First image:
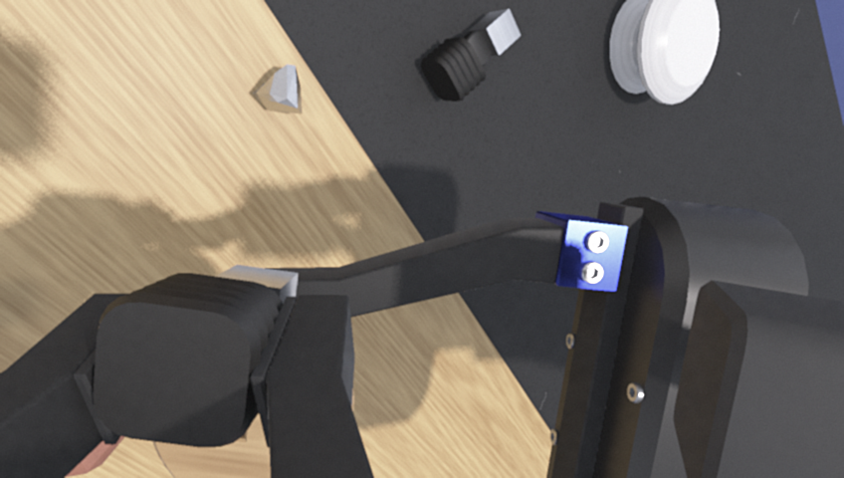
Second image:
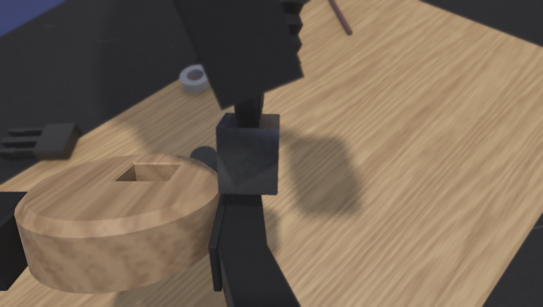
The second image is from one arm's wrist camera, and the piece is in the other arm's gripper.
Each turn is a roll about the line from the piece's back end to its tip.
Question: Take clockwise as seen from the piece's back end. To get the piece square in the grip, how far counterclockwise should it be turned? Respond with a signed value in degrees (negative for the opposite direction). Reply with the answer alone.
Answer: 8

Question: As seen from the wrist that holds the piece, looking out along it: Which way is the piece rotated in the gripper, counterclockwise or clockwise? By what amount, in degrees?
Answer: 8 degrees clockwise

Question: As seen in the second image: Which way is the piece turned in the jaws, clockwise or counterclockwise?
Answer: Clockwise
